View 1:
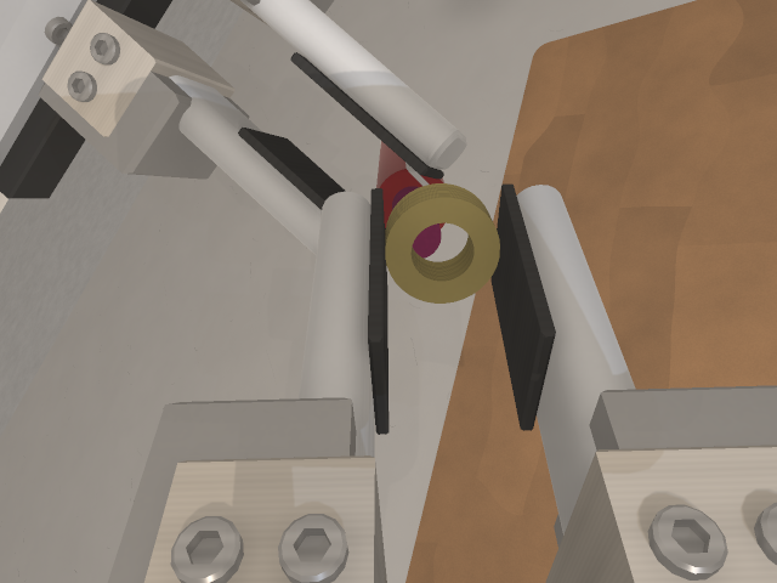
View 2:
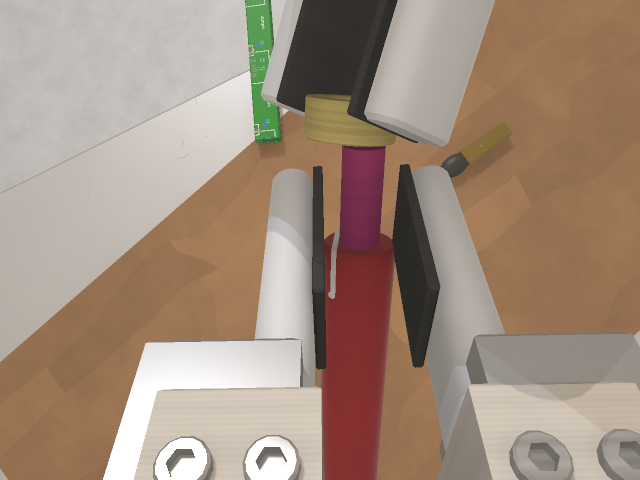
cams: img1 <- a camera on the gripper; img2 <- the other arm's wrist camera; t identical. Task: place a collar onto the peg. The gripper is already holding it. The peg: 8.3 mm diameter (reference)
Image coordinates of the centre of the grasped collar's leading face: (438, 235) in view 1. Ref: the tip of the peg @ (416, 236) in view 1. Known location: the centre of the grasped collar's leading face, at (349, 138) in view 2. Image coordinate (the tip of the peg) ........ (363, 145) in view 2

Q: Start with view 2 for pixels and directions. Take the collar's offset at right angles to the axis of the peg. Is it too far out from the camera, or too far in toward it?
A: Too far out from the camera, 2.3 mm.
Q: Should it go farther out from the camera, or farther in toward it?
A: Farther in toward the camera, 2.3 mm.
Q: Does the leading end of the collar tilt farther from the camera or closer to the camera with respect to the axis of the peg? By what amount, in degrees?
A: 3.1° closer
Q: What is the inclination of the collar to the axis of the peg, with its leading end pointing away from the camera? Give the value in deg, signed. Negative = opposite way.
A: -3.1
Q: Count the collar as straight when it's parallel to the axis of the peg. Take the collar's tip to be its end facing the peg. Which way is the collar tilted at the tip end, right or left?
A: Left
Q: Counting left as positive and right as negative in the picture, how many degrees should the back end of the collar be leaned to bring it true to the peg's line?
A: 2.8°
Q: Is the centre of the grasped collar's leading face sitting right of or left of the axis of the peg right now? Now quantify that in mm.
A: 2.9 mm left
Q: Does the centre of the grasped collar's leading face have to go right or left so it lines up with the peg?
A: right
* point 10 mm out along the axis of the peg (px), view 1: (419, 256)
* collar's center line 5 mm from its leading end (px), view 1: (441, 246)
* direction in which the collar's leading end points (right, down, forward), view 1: [0.00, -0.45, 0.89]
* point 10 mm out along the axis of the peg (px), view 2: (366, 91)
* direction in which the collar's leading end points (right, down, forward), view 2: [-0.06, 0.94, 0.35]
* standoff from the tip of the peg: 0.8 mm
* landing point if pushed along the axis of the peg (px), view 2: (349, 142)
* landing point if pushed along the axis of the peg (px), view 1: (438, 233)
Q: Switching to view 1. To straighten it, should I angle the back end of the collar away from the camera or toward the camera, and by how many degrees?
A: Toward the camera, 4.1 degrees
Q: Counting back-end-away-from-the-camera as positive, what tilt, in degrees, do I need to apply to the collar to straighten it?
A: -4.1 degrees
